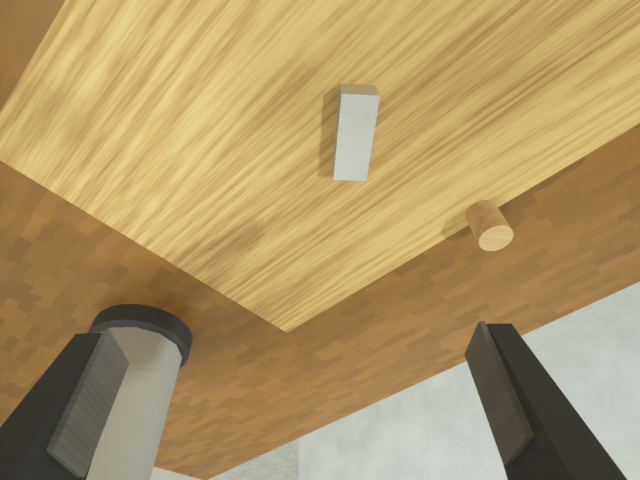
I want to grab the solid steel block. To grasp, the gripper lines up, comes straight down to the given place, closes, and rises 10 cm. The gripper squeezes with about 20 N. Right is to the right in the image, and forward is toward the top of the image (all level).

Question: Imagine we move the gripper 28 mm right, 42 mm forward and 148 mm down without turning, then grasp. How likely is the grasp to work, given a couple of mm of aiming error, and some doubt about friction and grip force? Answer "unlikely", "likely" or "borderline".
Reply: unlikely
